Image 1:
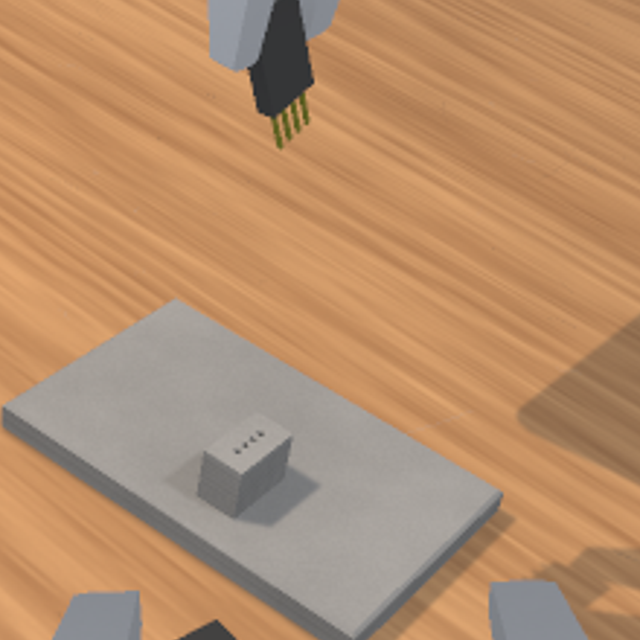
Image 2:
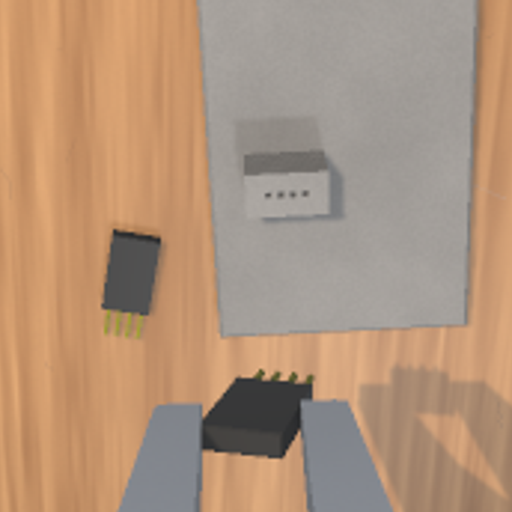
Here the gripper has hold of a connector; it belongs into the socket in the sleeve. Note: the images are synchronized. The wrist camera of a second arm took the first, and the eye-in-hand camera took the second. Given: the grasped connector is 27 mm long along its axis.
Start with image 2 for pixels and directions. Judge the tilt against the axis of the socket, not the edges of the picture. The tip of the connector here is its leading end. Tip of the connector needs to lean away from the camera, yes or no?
No
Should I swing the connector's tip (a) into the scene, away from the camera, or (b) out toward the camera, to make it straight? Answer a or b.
b
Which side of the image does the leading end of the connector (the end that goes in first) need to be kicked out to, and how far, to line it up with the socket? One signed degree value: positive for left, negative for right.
14°
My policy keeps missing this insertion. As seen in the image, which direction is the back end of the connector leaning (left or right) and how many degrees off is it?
Left, 14 degrees
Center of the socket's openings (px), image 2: [287, 195]
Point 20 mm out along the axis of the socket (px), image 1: [263, 364]
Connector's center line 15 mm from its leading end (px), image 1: [278, 61]
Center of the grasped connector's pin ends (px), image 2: [286, 374]
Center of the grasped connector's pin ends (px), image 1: [294, 135]
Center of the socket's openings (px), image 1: [249, 442]
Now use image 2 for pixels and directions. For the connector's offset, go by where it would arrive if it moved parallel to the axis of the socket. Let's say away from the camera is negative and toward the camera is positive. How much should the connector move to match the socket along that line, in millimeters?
-1 mm
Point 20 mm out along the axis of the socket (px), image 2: [291, 235]
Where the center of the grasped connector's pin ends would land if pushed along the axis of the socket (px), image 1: [236, 447]
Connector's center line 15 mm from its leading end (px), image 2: [262, 410]
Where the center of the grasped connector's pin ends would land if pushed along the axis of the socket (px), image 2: [271, 192]
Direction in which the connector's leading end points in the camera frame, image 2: [0.27, -0.22, 0.94]
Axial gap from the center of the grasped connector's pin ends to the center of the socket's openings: 72 mm
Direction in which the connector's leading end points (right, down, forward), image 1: [0.17, 0.71, 0.68]
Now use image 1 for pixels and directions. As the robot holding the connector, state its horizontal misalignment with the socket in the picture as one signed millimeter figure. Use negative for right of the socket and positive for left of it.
+2 mm
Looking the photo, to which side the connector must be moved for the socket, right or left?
Right
